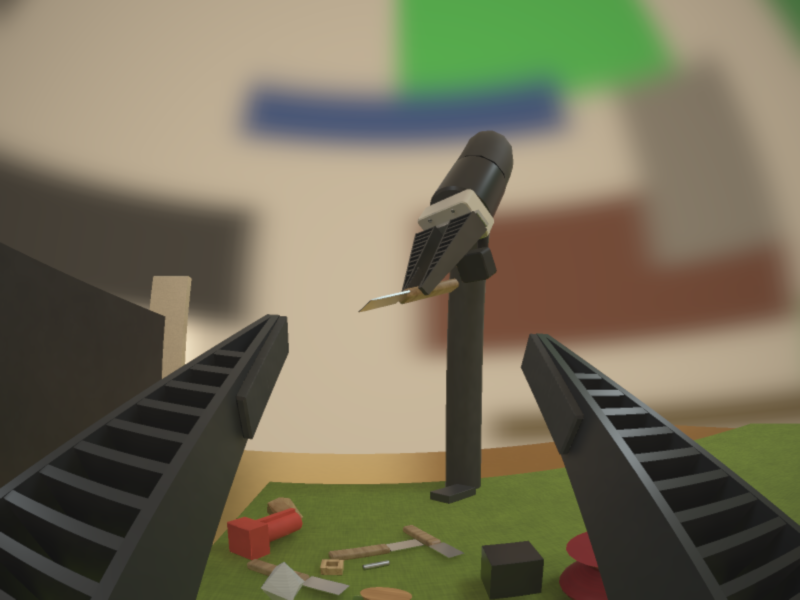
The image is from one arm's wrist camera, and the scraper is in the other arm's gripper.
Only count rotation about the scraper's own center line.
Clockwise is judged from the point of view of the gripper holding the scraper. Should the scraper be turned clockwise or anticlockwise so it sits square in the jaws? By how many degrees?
anticlockwise, 19 degrees
